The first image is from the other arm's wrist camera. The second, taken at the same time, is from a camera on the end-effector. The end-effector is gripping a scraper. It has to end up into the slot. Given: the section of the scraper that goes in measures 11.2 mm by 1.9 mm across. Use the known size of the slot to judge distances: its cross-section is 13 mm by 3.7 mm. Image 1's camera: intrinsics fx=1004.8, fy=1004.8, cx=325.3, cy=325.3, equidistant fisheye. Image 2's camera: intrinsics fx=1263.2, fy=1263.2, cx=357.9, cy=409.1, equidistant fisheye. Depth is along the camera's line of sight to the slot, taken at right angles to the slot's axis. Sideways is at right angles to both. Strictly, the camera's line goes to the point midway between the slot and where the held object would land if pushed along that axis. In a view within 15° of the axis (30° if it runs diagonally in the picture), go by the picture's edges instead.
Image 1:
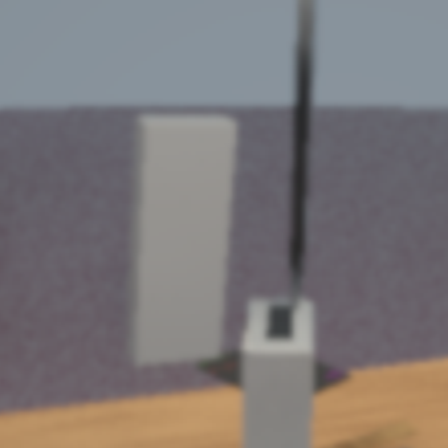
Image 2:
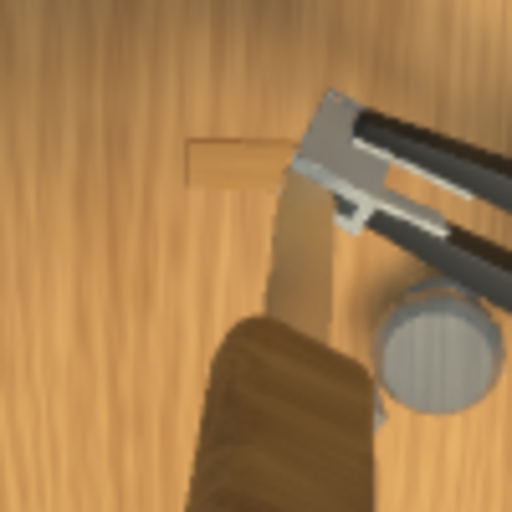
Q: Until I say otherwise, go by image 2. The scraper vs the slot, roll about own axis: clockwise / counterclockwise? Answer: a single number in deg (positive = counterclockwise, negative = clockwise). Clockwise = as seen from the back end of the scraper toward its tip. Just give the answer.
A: -3
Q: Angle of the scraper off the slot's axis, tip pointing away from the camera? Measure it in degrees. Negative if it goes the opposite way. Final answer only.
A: 0
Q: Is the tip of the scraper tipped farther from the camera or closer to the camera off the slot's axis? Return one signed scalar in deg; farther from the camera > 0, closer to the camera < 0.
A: 0
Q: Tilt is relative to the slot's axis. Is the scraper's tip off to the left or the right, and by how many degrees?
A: The left, 7°
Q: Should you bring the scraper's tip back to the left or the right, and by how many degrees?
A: The right, 7°
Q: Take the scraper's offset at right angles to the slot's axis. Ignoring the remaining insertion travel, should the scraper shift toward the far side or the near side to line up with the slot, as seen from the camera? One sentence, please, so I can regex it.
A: It should shift toward the far side.
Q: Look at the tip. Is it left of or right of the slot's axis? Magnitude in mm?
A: 4.3 mm left
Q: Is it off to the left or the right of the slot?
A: left
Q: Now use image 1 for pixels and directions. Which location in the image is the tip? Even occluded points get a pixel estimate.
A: [297, 292]
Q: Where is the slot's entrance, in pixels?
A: [280, 322]
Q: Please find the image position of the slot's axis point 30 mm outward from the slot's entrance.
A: [284, 101]
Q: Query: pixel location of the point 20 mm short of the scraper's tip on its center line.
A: [302, 155]
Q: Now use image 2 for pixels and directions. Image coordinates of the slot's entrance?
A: [326, 197]
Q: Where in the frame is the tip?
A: [308, 181]
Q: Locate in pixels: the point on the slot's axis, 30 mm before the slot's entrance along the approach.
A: [302, 259]
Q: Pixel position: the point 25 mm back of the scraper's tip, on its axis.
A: [303, 239]
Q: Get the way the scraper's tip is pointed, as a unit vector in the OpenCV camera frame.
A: [0.00, -0.56, 0.83]
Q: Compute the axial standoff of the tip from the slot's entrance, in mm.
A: 2.7
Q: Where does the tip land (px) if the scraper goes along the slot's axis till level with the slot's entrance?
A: [311, 176]
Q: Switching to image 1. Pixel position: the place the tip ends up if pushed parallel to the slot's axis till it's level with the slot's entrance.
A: [297, 310]
